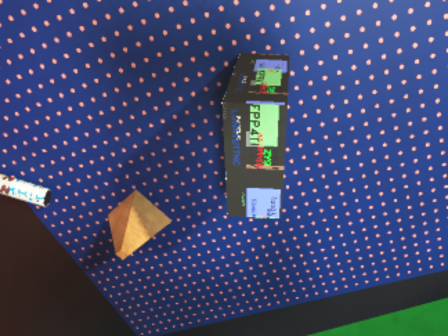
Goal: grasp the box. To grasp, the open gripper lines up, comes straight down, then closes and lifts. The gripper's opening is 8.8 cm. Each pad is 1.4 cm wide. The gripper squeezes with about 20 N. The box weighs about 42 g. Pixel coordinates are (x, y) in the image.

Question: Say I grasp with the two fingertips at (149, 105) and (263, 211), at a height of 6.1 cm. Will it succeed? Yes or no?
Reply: No
